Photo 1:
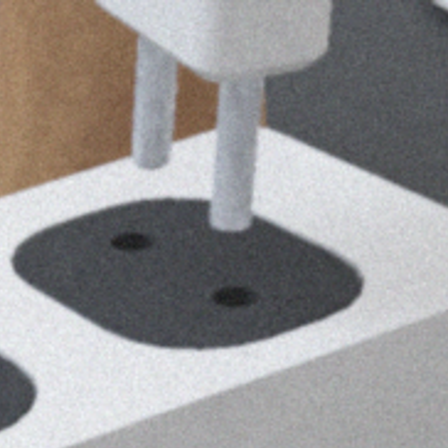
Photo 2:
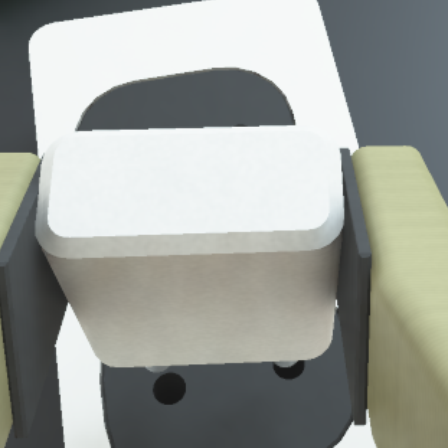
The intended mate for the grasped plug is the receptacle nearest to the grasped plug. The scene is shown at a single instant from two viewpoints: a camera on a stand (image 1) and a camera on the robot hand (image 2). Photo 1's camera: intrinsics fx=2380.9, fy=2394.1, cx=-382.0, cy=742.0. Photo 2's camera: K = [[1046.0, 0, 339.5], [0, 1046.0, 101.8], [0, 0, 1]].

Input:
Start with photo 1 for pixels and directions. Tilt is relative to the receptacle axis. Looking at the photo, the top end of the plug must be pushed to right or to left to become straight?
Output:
left

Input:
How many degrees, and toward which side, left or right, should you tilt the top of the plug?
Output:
2 degrees, left

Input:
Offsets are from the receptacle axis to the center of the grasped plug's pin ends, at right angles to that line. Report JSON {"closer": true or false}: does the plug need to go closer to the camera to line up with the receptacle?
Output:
{"closer": false}

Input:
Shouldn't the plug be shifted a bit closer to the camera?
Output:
No

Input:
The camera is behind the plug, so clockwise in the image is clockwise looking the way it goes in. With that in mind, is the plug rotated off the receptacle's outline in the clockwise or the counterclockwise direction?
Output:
It's rotated off in the clockwise direction.

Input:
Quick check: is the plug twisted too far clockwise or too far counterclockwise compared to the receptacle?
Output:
clockwise

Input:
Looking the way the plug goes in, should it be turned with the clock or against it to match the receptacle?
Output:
Against it
